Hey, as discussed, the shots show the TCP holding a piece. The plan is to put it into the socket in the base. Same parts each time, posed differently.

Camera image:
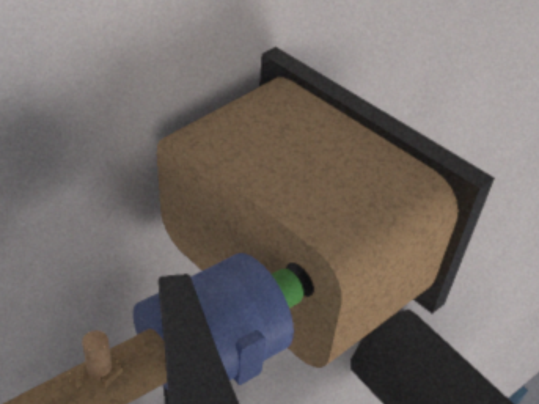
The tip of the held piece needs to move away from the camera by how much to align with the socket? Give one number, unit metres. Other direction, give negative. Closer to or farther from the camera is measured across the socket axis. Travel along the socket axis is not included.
0.000

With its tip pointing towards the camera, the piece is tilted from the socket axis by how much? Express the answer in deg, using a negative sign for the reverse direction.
1
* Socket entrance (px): [299, 279]
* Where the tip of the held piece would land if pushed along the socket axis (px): [299, 279]
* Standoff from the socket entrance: 0.002 m

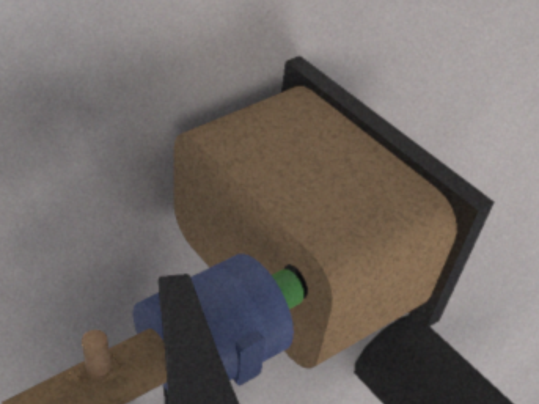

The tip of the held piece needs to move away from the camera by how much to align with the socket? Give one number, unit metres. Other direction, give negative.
0.005

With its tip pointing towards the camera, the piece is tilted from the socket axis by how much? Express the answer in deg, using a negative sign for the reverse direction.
0
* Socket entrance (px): [295, 281]
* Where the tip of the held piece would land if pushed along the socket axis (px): [308, 277]
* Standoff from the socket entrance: 0.004 m

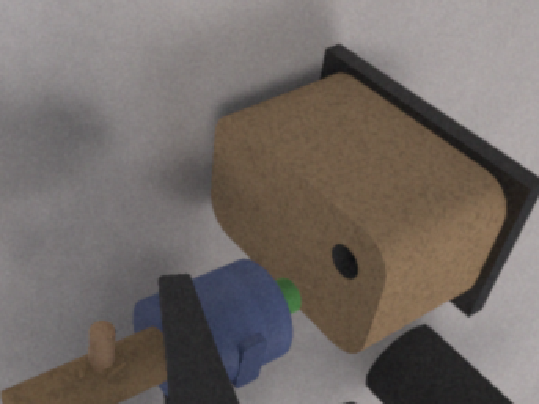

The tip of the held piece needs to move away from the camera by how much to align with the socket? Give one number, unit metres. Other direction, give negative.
-0.003

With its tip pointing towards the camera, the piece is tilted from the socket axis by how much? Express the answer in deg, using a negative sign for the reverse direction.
-4
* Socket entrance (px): [344, 261]
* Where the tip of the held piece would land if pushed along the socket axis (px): [339, 268]
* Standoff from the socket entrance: 0.013 m

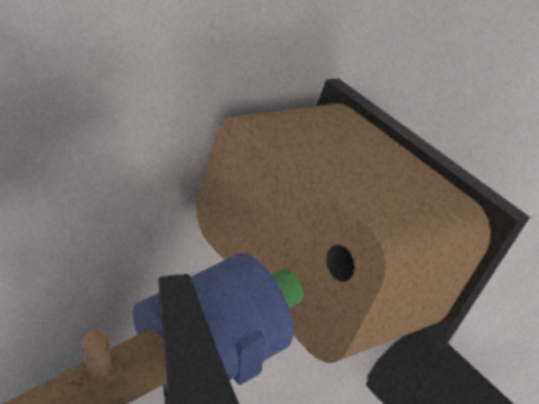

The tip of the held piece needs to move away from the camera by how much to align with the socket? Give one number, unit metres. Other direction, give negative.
-0.001

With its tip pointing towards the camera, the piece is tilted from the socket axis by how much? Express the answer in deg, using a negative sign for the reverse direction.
12
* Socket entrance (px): [340, 263]
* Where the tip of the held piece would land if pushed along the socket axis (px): [337, 271]
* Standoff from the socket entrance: 0.013 m

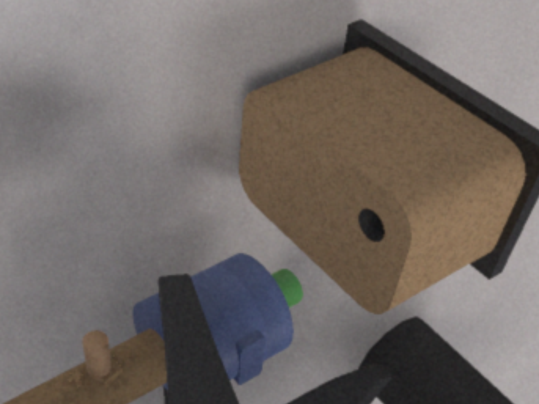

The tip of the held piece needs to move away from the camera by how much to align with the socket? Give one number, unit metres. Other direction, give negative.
0.003

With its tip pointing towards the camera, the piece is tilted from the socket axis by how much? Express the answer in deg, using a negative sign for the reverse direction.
0
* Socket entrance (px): [371, 225]
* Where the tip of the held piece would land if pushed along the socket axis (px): [386, 234]
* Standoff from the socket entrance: 0.025 m

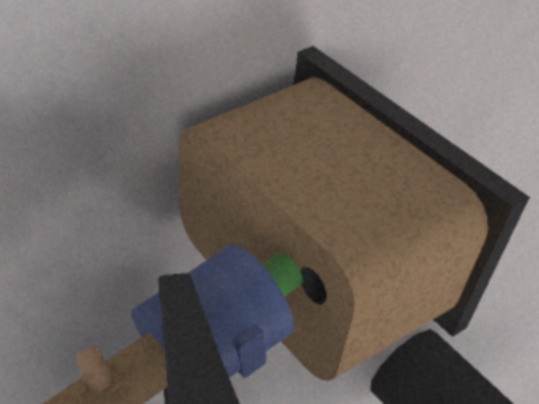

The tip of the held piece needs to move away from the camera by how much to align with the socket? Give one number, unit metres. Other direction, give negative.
-0.003

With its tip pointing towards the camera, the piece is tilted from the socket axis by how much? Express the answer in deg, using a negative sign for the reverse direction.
7
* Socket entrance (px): [312, 285]
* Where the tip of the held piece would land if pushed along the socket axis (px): [293, 266]
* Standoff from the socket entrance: 0.001 m
